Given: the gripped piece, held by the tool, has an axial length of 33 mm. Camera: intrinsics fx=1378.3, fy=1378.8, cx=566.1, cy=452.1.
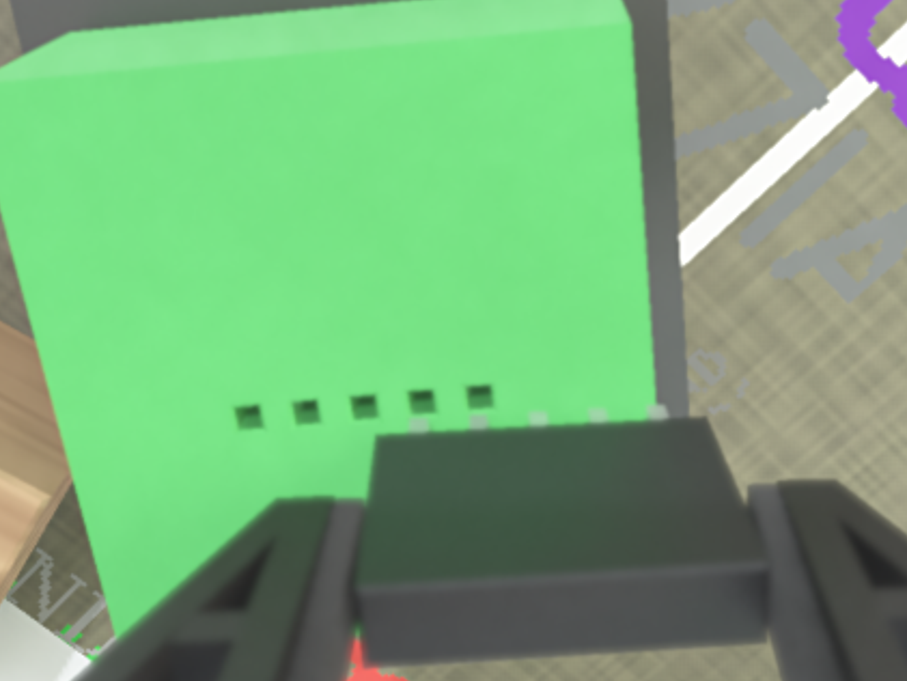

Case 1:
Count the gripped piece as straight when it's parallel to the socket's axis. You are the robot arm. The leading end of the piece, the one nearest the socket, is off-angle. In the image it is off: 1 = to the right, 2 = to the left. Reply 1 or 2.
2
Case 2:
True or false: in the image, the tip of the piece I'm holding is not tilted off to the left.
False
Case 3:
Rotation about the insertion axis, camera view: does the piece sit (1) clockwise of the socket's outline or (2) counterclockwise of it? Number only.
1
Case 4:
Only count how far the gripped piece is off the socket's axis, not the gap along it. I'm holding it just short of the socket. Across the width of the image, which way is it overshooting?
To the right.
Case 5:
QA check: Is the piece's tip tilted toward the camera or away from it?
The tip is tilted 2° away from the camera.
